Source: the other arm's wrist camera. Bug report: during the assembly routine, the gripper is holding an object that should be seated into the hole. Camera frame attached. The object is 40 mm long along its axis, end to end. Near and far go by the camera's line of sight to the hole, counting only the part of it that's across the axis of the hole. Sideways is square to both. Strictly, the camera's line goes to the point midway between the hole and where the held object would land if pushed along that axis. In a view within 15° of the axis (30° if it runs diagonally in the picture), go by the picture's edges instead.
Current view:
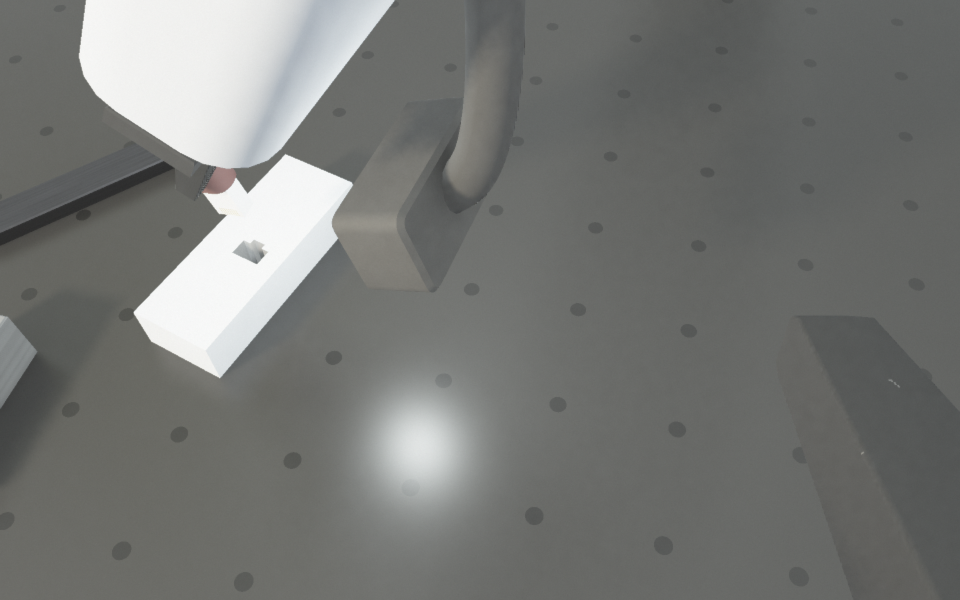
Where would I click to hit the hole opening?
(250, 252)

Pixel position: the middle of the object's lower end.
(236, 208)

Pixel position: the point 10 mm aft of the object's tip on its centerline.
(223, 190)

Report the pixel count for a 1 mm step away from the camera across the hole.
2.0

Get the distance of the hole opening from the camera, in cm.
33.0 cm

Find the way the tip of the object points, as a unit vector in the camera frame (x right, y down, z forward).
[0.22, 0.54, 0.81]

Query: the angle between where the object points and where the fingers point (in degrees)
41

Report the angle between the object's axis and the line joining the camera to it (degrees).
49

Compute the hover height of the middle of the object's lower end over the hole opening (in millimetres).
23.9

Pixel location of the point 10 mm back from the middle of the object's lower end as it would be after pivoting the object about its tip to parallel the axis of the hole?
(229, 189)

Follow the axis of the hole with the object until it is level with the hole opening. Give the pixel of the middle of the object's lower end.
(252, 250)

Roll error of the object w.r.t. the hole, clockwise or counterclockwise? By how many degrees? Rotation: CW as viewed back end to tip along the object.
9° counterclockwise

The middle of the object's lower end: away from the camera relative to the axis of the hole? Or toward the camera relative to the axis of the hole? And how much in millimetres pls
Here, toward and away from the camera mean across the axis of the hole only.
0.7 mm away

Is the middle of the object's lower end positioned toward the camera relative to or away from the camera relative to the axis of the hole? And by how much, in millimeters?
0.7 mm away

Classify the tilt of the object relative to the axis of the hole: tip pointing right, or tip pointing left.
Right

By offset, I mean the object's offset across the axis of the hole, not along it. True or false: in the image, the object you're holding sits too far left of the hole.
False

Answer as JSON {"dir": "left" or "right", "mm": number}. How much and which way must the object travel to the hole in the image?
{"dir": "left", "mm": 0.9}
